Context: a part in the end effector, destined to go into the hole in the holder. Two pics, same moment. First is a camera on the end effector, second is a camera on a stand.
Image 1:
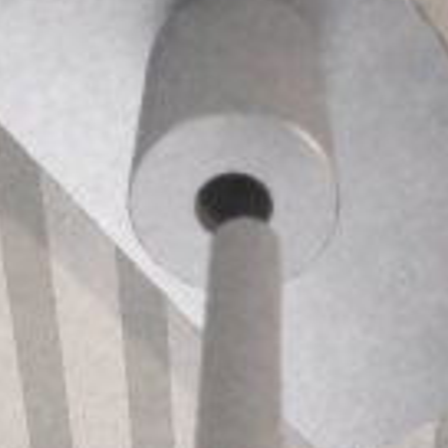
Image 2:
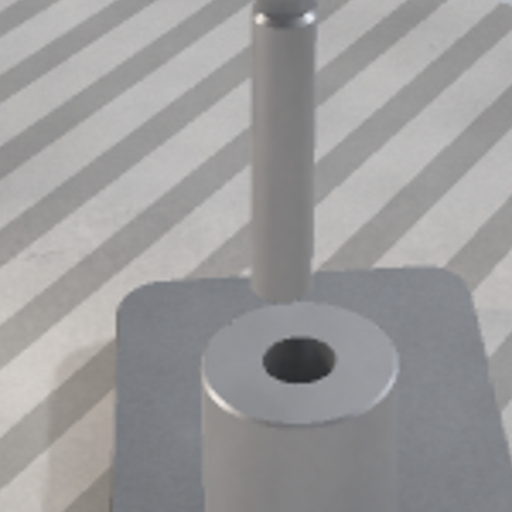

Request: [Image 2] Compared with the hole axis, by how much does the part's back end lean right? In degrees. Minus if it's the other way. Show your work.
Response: Leading end at (281, 288)
30 mm back along its center line: (283, 41)
If it were straight, that would be at (277, 41)
The difference has a component of 6.3 px right
At about 9.83 px/mm, that's 6.3 / 9.83 = 0.6 mm
Its back end leans asin(0.6 / 30) = 1° that way, so its leading end points left
Final answer: 1
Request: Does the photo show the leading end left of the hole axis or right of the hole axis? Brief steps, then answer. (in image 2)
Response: Leading end at (281, 288), hole at (299, 360)
Gap along the axis ≈ 9.7 mm
Pushed straight in, it lands at (282, 364)
Its miss has a component of 16.9 px left
Scale that way ≈ 9.21 px/mm
Offset = 16.9 / 9.21 = 1.8 mm
Final answer: Left
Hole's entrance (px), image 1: (233, 207)
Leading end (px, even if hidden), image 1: (245, 244)
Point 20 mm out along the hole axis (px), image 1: (232, 320)
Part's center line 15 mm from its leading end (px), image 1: (242, 339)
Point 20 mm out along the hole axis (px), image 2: (297, 203)
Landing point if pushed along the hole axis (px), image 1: (245, 193)
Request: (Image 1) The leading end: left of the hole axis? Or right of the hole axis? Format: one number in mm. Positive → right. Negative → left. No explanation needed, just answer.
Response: 1.1
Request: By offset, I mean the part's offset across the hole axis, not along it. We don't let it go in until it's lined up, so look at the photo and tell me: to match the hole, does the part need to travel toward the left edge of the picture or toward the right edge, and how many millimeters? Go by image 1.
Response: Toward the left edge, 1.1 mm
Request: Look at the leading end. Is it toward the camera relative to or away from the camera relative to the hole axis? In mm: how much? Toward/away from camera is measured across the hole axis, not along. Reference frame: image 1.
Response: Toward, 1.6 mm
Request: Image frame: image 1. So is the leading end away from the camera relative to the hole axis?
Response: No
